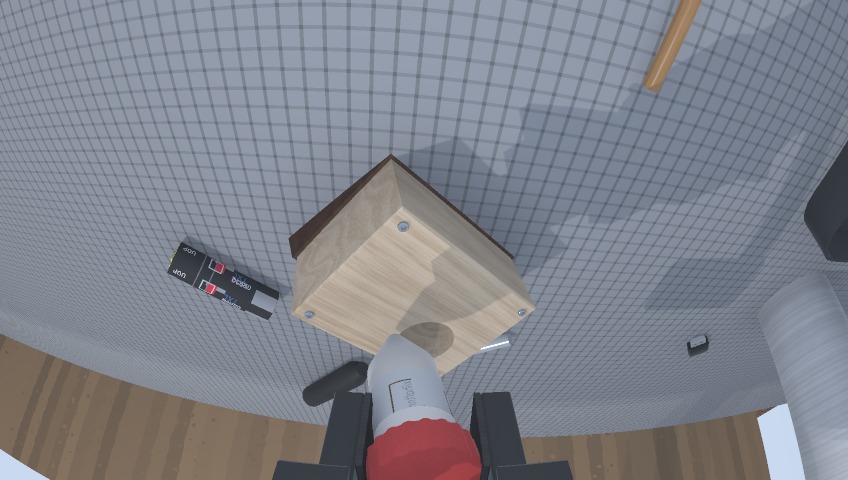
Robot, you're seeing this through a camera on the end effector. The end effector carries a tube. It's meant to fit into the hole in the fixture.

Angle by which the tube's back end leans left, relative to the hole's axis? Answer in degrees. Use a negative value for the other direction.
-2

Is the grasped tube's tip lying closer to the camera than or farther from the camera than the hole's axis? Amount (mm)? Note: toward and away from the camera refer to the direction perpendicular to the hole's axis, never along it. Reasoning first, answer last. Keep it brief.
Tip at (394, 339), hole at (424, 342)
Gap along the axis ≈ 5.0 mm
Pushed straight in, it lands at (393, 331)
Its miss has a component of 16.5 px closer to the camera
Scale that way ≈ 1.39 px/mm
Offset = 16.5 / 1.39 = 11.9 mm
=> 11.9 mm closer

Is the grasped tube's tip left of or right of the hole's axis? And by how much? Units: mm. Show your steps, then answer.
Tip at (394, 339), hole at (424, 342)
Gap along the axis ≈ 5.0 mm
Pushed straight in, it lands at (393, 331)
Its miss has a component of 28.4 px left
Scale that way ≈ 2.22 px/mm
Offset = 28.4 / 2.22 = 12.8 mm
=> 12.8 mm left

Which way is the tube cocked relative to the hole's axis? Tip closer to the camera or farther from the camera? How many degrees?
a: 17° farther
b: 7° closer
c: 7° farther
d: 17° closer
a
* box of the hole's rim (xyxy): [394, 322, 454, 360]
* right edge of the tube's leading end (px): (402, 338)
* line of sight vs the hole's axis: 52°
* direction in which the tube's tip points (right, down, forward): [-0.17, -0.31, 0.94]
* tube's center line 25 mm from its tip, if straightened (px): (402, 387)
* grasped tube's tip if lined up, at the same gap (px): (426, 350)
